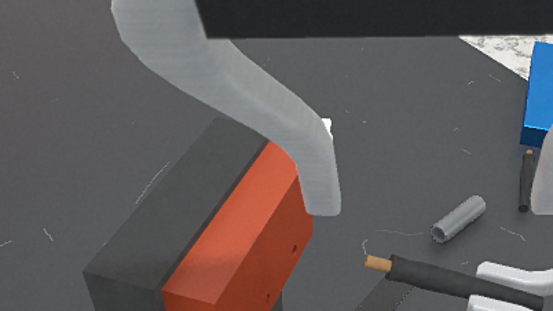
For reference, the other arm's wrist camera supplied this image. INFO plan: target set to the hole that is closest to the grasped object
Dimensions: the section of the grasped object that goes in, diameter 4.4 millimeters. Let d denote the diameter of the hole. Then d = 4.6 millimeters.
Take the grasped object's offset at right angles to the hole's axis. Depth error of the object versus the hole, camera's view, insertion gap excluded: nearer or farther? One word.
nearer
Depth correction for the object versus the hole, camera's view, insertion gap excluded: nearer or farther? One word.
farther
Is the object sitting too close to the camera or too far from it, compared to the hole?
Too close
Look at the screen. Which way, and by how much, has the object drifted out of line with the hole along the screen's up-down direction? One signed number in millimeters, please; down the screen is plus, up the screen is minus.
-3 mm
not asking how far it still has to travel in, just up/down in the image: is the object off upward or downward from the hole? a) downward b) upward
b
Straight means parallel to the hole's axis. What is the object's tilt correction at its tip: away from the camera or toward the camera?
The tip needs 20° away from the camera.
